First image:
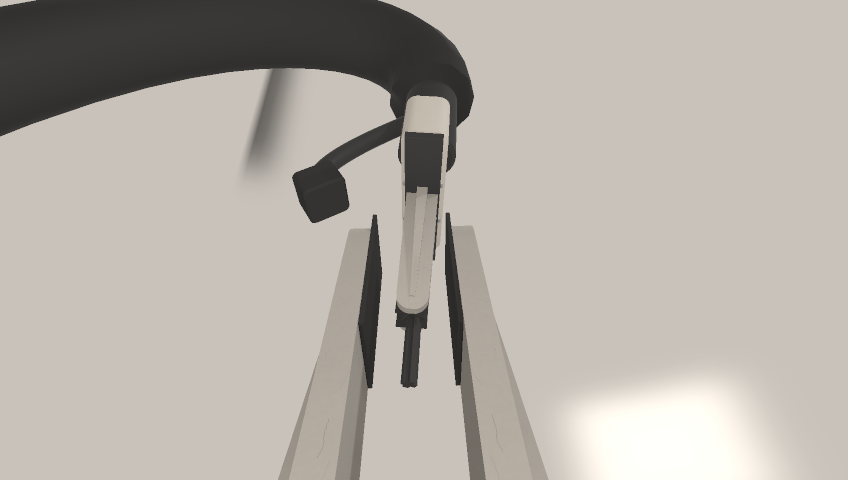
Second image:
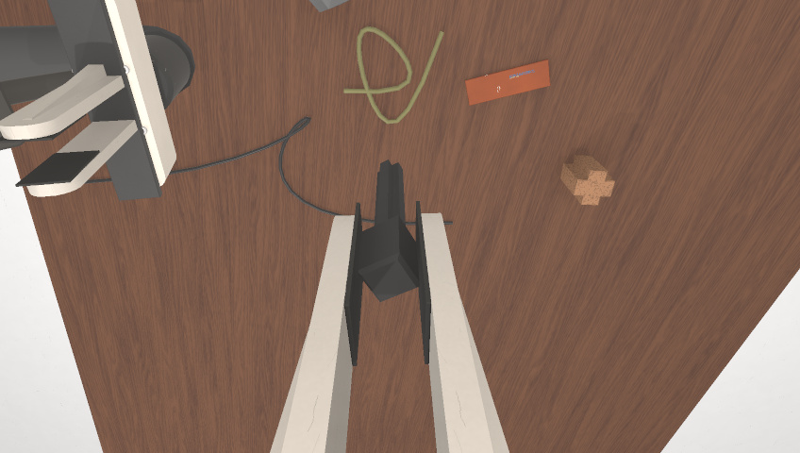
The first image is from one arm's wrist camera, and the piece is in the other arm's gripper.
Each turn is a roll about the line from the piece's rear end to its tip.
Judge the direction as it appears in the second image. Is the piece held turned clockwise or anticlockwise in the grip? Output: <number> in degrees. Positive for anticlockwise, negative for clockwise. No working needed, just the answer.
27

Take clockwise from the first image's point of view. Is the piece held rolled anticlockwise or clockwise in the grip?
Clockwise

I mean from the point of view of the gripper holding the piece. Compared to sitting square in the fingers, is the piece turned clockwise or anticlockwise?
Anticlockwise

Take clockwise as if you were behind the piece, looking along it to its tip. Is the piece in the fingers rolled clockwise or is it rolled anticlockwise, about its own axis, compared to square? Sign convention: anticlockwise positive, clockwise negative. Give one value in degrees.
27
